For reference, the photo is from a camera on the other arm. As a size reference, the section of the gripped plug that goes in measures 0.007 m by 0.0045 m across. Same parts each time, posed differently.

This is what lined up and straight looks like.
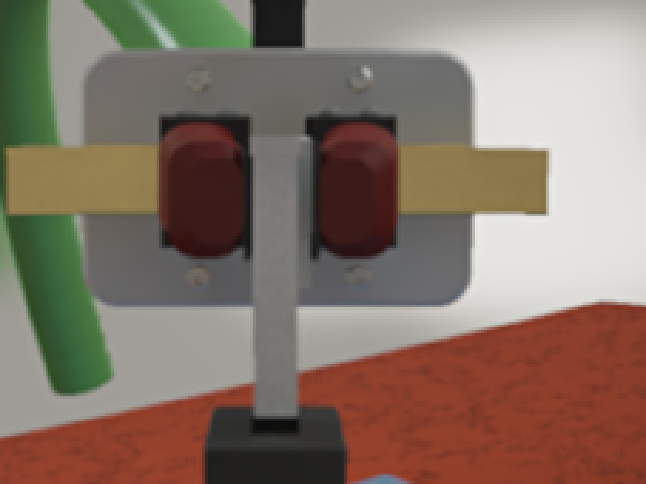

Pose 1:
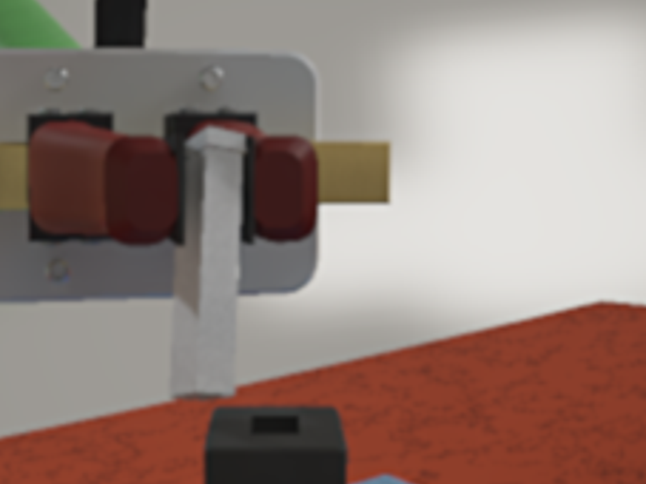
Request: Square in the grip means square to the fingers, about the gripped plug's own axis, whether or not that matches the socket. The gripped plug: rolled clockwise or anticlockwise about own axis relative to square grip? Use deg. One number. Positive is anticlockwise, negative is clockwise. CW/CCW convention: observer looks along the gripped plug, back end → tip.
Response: 17.9
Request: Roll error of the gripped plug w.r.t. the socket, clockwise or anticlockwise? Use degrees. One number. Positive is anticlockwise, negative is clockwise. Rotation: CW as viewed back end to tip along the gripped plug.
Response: 30.1
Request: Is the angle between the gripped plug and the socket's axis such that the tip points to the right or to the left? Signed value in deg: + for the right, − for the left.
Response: -2.2
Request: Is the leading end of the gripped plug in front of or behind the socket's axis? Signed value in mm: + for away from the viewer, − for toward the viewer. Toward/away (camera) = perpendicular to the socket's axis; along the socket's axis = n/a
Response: 1
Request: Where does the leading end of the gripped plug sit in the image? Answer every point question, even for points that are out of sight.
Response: (201, 398)

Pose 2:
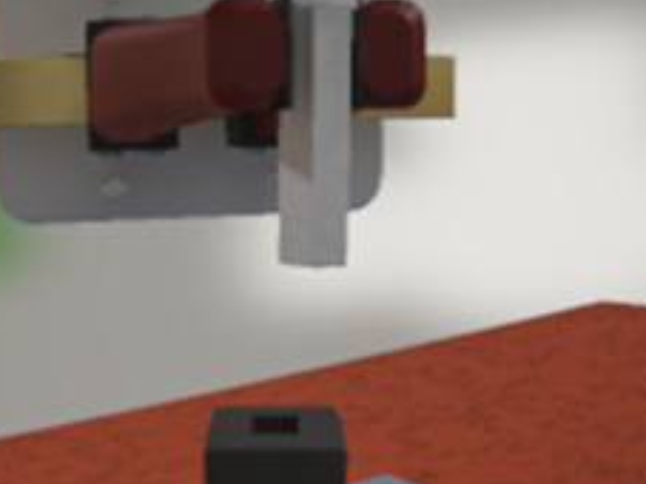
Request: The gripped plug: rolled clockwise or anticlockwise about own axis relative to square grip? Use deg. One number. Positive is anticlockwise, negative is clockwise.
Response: 17.8
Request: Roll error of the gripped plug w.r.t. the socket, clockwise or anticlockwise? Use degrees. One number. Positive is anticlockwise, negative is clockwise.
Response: 29.9
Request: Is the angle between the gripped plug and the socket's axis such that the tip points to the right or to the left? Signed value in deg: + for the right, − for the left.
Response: -0.7
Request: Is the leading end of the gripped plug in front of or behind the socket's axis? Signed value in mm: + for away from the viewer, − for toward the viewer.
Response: 1
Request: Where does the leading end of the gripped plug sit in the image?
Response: (312, 266)

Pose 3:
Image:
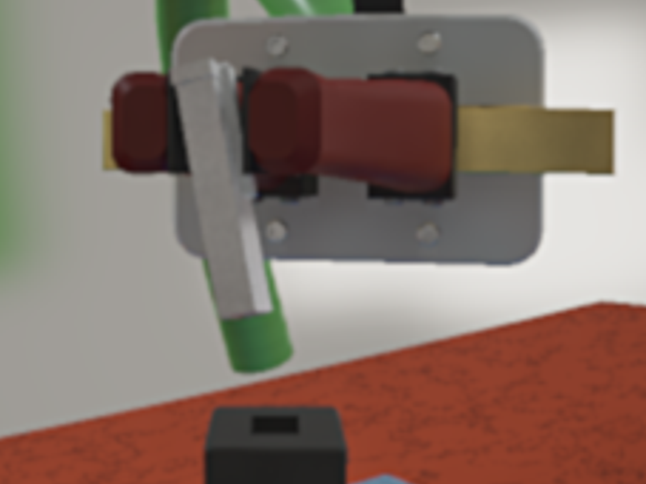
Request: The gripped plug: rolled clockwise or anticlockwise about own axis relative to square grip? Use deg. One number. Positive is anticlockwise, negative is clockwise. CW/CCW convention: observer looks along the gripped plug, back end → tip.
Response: -1.0
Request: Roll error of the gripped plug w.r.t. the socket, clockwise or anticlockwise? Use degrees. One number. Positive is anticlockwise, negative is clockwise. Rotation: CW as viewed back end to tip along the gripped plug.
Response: -13.5
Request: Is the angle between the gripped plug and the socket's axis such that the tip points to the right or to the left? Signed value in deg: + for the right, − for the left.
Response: 10.4
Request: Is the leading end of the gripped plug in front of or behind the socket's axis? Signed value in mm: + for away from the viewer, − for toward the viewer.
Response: 8
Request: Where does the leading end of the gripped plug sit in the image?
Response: (245, 316)

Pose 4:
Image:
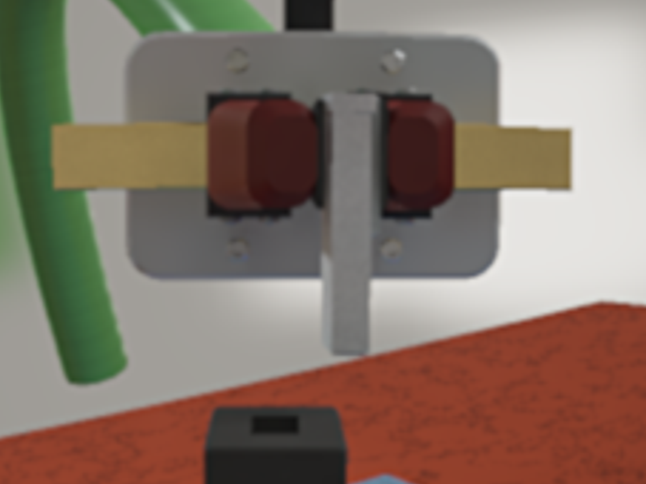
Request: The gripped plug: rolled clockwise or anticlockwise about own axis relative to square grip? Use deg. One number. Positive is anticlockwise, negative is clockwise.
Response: 6.5
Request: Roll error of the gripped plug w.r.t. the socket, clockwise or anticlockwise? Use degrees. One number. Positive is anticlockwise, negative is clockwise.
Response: 6.5
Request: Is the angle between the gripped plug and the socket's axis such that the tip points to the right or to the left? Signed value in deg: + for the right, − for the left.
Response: 0.0
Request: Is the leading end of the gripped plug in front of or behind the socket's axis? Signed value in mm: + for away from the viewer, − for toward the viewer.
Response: 10
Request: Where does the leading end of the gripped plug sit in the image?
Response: (344, 350)

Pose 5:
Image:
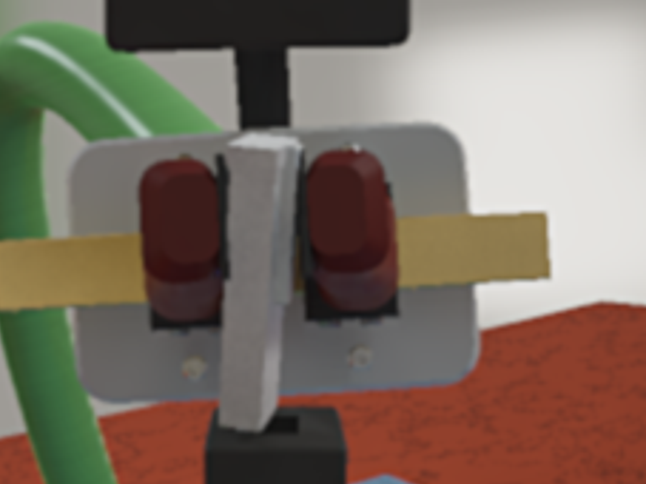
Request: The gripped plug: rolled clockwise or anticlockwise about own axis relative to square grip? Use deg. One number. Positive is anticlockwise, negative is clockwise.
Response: -14.6
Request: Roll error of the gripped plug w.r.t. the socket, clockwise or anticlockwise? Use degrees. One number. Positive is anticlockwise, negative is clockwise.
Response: -13.6
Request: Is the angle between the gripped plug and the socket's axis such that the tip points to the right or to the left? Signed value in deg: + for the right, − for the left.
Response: -3.3
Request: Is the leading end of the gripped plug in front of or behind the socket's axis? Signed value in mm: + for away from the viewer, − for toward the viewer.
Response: -2
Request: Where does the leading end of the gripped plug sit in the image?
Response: (248, 418)

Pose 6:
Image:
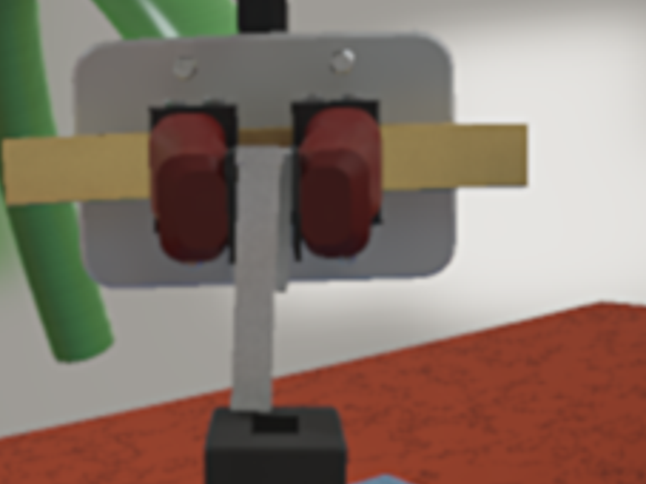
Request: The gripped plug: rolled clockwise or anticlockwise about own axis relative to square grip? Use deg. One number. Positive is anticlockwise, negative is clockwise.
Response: 0.2
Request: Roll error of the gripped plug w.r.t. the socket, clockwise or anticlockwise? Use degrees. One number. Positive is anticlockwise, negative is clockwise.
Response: 0.3
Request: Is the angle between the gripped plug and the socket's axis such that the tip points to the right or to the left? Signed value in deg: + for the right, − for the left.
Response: -2.1
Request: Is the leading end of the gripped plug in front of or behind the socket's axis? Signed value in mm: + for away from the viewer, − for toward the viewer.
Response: 6
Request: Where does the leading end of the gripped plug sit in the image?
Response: (251, 406)

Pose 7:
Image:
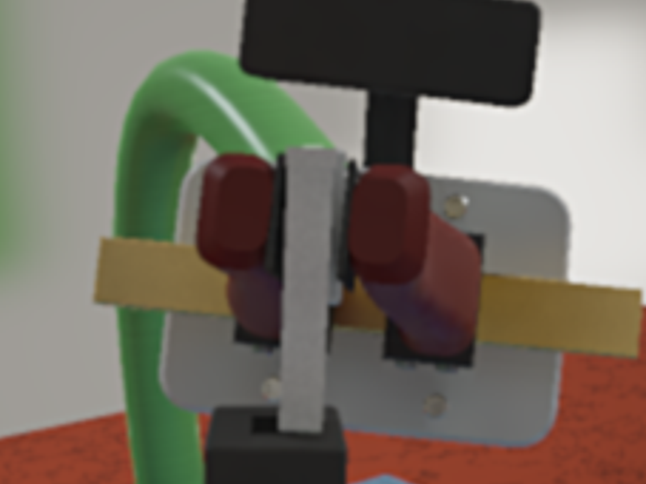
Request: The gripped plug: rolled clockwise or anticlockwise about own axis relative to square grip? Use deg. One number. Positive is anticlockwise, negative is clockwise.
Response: 8.4
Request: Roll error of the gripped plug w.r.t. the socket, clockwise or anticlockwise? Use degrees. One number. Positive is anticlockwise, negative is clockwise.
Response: -1.1
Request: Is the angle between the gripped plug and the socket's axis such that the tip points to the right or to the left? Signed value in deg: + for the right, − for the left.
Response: -1.9
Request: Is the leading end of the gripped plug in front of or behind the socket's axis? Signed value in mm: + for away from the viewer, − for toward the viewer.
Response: -1
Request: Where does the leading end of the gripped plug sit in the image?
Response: (300, 423)
